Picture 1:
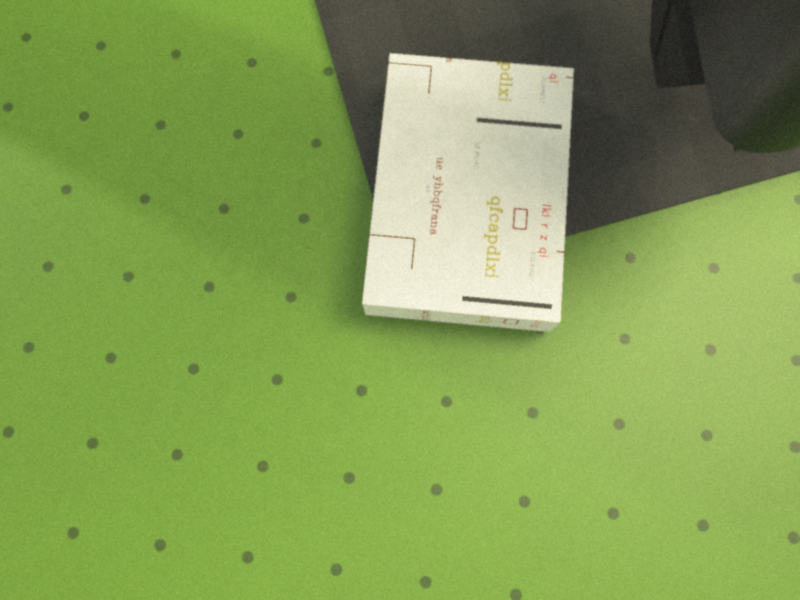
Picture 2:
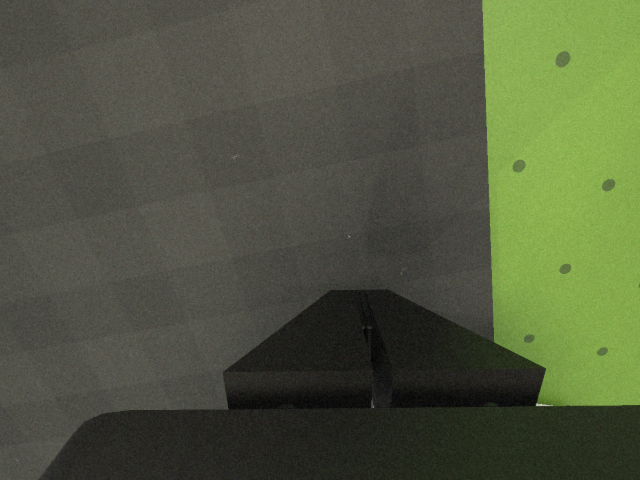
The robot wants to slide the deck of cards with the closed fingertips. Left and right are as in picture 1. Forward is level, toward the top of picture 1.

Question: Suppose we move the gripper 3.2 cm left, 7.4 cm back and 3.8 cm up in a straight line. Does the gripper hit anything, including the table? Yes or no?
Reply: No
